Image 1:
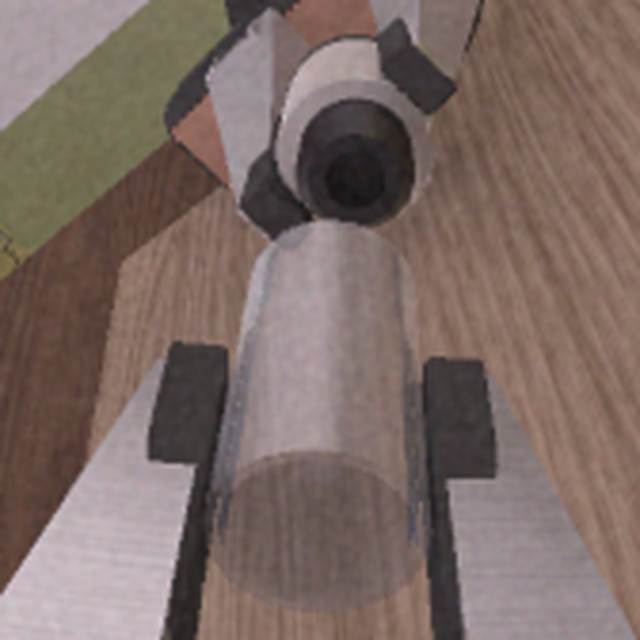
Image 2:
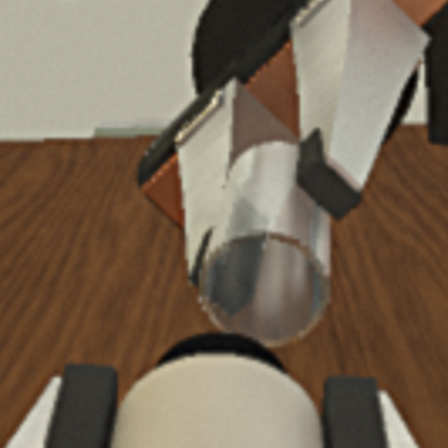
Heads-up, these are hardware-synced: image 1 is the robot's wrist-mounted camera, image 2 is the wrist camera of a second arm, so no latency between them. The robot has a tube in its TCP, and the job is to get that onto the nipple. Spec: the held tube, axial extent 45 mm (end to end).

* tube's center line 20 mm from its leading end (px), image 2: [270, 240]
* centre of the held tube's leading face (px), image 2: [263, 291]
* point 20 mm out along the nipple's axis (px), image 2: [224, 298]
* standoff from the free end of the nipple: 26.5 mm
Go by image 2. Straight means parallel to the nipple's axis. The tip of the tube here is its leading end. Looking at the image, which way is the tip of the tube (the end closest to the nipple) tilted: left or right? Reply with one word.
left
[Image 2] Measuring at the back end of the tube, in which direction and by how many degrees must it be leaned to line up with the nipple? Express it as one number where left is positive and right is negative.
+4°
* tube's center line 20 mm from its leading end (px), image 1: [326, 385]
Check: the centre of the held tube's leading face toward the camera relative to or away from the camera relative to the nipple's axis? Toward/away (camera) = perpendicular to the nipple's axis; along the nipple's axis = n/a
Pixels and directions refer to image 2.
away
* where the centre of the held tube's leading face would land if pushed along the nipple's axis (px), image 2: [265, 389]
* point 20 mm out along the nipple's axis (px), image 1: [354, 230]
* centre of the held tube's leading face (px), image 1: [332, 293]
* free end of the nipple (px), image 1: [355, 180]
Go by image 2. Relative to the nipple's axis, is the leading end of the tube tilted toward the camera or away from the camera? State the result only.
toward
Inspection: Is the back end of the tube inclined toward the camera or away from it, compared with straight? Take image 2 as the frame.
The back end is inclined 4° away from the camera.
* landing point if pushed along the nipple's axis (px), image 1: [336, 218]
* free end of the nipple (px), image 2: [220, 374]
